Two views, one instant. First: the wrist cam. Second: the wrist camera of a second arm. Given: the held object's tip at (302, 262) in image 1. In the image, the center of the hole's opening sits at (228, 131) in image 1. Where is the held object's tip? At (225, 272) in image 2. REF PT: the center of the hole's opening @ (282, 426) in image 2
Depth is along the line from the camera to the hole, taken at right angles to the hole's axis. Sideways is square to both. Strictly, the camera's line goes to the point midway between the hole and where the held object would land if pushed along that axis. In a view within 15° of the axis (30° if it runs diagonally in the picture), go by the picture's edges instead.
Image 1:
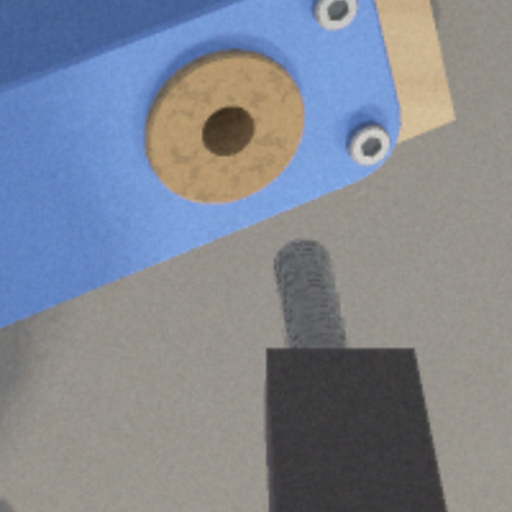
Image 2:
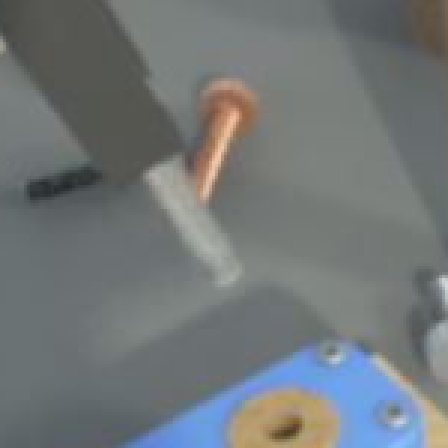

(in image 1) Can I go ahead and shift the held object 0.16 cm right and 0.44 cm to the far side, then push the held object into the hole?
Not yet. Tilt the held object's back end 13.0 degrees right and 8.2 degrees to the far side, pivoting on its tip. Then make that move, and guide it straight in.
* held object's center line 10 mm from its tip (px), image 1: (312, 319)
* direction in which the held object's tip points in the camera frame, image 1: [-0.04, -0.35, 0.94]
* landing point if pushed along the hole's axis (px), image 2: (257, 422)
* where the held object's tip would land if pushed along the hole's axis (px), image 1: (199, 114)
